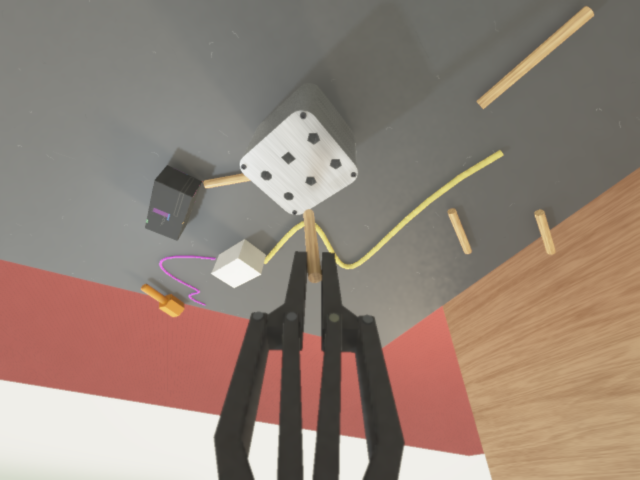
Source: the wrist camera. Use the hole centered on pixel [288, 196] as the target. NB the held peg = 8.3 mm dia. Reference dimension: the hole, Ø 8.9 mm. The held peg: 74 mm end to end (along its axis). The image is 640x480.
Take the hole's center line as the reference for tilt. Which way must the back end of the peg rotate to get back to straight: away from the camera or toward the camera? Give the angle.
Away from the camera, 12°
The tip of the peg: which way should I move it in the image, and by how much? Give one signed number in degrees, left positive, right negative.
-6°
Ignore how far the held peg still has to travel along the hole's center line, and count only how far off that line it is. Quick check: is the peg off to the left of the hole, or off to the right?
It's off to the right.
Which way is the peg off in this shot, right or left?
It's off to the right.
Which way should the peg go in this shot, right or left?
It should go left.
